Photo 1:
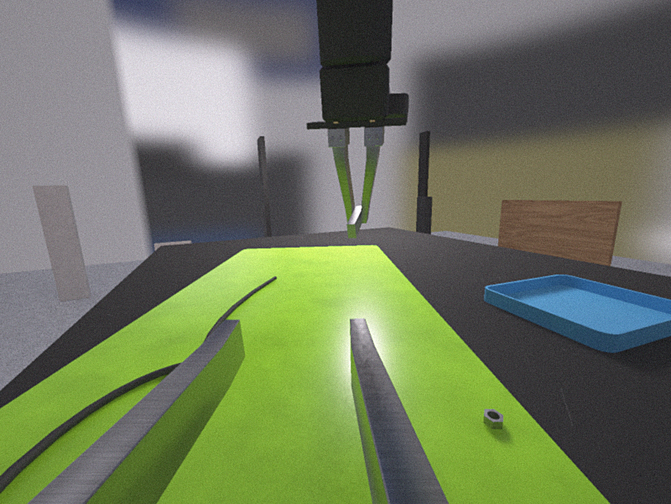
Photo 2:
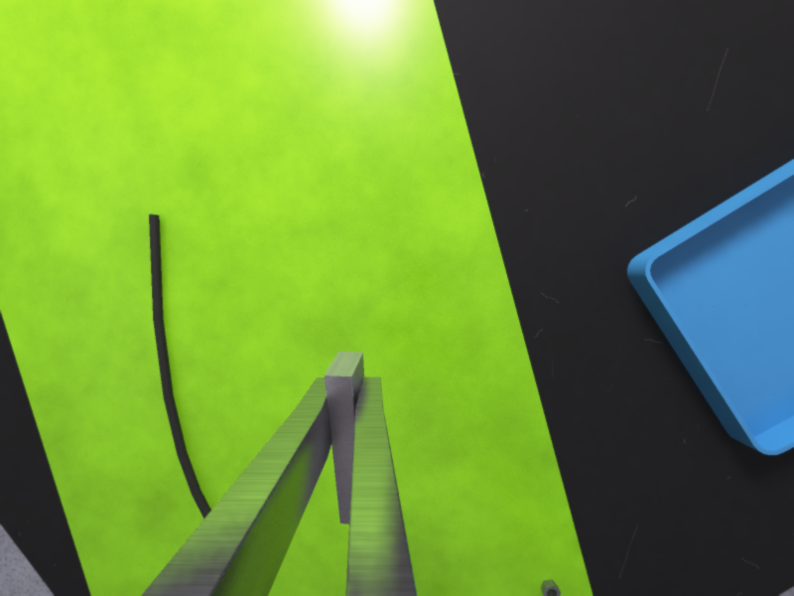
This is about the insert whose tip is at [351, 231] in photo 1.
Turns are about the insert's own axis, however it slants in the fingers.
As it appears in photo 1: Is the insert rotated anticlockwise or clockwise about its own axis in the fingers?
anticlockwise
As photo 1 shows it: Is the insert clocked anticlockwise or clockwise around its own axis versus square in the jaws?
anticlockwise
